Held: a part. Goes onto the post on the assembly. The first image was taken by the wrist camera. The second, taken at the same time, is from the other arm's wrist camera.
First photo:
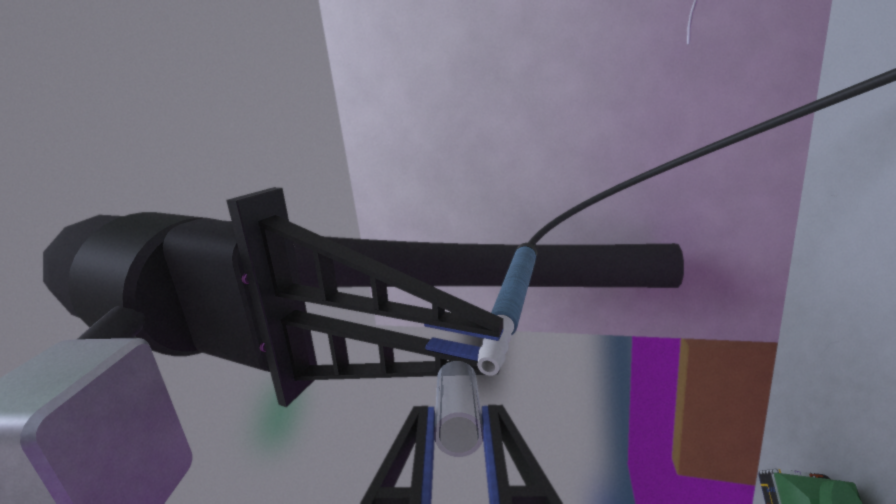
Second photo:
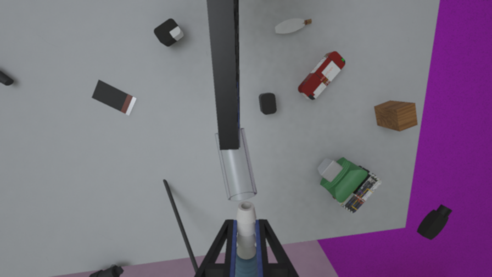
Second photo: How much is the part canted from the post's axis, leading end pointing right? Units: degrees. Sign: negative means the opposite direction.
+11
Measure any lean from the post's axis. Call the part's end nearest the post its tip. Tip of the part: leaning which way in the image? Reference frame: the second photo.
Right
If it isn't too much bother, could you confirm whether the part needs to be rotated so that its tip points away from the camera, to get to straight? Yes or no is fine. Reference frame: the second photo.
Yes
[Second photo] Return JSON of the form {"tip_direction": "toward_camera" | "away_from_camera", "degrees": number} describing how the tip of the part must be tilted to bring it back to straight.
{"tip_direction": "away_from_camera", "degrees": 18}
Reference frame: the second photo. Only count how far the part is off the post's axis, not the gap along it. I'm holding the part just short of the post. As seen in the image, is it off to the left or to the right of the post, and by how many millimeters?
To the left, 1.6 mm
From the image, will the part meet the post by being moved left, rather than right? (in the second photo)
No
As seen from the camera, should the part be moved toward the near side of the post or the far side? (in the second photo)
far
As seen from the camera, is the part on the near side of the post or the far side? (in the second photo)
near
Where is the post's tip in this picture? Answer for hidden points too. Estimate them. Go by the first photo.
(488, 366)
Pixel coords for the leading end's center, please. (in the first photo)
(456, 378)
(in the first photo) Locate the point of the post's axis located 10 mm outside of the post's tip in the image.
(481, 386)
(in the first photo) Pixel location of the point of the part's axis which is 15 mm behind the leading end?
(457, 406)
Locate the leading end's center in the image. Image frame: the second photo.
(242, 196)
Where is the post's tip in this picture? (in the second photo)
(246, 205)
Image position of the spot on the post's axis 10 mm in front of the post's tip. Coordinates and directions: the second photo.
(246, 186)
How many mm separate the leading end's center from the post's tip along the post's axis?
10.2 mm
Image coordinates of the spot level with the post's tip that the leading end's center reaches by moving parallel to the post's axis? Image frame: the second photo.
(242, 217)
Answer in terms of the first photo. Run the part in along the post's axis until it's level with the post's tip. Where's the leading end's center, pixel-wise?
(465, 358)
